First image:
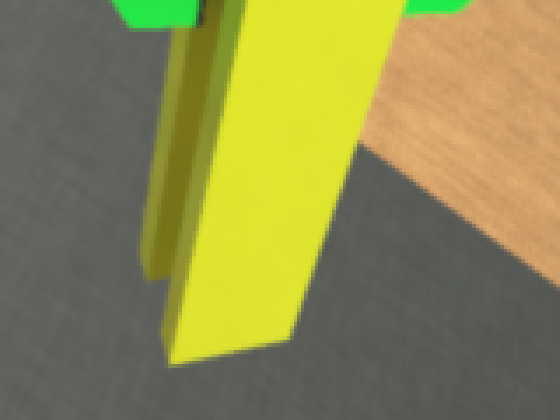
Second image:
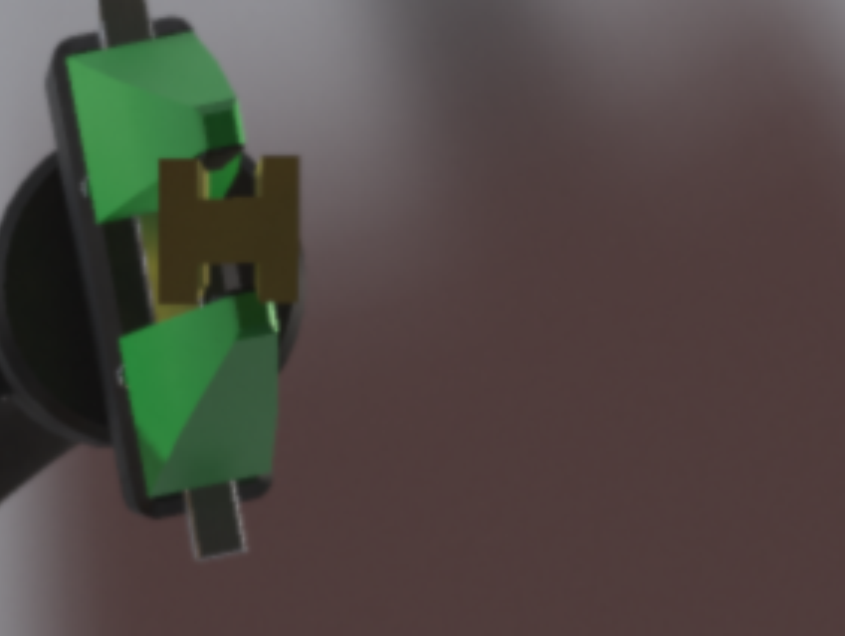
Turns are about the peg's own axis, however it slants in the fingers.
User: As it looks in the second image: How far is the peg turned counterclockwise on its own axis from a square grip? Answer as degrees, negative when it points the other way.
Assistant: -11
